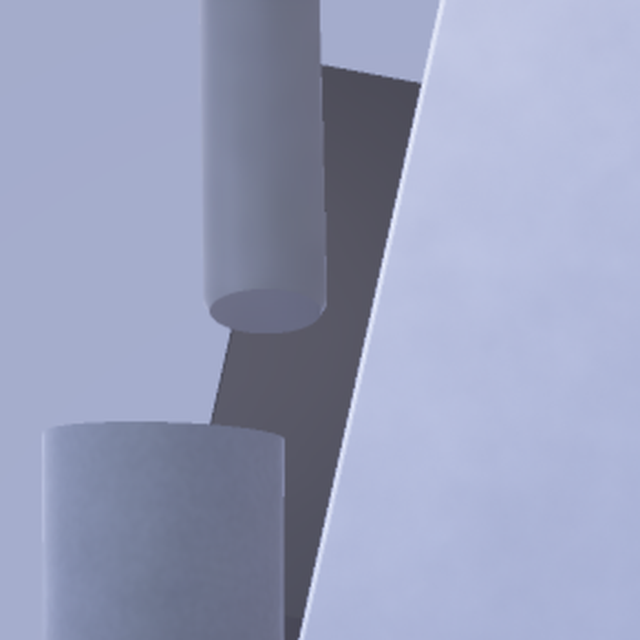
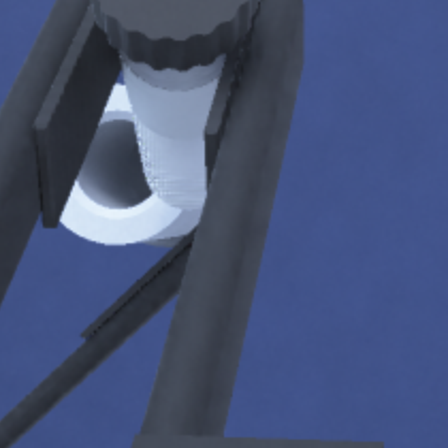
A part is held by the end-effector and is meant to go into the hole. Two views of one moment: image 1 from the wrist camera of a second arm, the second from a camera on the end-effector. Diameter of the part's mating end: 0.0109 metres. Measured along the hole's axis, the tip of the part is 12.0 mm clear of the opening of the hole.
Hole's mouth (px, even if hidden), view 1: (164, 437)
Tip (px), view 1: (265, 311)
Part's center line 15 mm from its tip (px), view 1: (262, 152)
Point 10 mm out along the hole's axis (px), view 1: (164, 317)
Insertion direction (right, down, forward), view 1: [-0.01, 1.00, 0.06]
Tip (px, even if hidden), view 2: (190, 166)
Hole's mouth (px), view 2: (117, 164)
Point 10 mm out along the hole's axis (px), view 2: (101, 163)
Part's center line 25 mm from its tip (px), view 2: (186, 121)
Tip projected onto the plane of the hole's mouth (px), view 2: (204, 167)
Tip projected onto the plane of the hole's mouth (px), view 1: (264, 449)
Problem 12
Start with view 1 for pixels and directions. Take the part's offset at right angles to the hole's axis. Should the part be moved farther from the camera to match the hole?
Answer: No
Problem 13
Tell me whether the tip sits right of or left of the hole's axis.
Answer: Right
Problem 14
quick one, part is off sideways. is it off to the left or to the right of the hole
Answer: to the right
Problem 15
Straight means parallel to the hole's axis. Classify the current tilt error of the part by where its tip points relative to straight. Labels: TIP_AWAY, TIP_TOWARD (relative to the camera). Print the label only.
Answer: TIP_TOWARD
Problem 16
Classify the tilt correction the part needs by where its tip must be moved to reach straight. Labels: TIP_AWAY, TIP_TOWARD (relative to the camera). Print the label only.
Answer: TIP_AWAY
